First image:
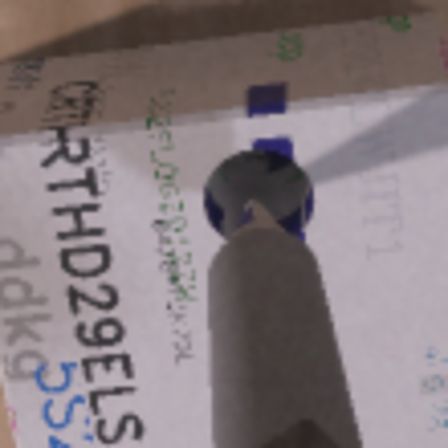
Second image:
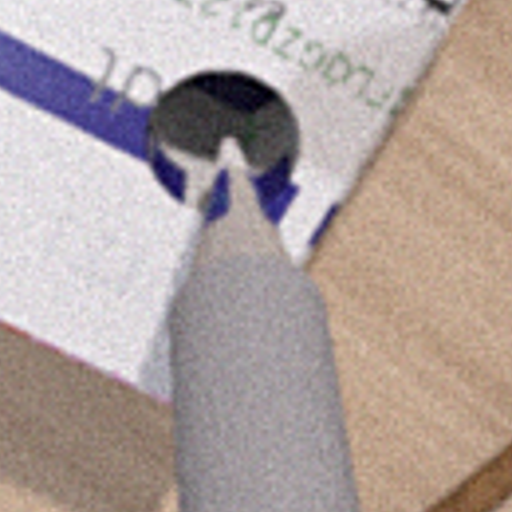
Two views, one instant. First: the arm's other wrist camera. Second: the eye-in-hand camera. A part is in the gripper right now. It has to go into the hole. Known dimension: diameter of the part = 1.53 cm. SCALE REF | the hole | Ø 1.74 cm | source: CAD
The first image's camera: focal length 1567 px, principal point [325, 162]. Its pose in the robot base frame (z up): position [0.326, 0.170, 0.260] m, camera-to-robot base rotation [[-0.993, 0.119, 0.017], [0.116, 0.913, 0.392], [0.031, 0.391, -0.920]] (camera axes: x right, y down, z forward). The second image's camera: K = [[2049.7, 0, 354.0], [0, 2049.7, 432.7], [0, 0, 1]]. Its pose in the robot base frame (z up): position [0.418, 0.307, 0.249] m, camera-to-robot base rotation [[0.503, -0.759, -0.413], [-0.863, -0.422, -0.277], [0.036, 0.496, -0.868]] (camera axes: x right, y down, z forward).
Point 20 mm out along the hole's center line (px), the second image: [218, 216]
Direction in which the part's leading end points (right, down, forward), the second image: [-0.10, -0.59, 0.80]
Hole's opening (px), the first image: [258, 200]
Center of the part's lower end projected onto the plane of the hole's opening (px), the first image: [253, 199]
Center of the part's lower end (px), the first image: [253, 203]
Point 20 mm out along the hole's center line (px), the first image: [257, 257]
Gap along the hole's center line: 1.5 mm
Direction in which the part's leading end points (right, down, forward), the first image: [-0.09, -0.27, 0.96]
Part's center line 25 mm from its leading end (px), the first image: [260, 256]
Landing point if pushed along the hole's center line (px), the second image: [228, 139]
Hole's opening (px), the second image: [222, 143]
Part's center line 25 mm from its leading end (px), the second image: [241, 264]
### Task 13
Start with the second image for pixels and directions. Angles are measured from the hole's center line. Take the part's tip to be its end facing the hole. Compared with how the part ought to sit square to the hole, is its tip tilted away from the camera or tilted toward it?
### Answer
Toward it
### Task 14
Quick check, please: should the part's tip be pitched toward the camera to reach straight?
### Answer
No
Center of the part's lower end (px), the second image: [228, 144]
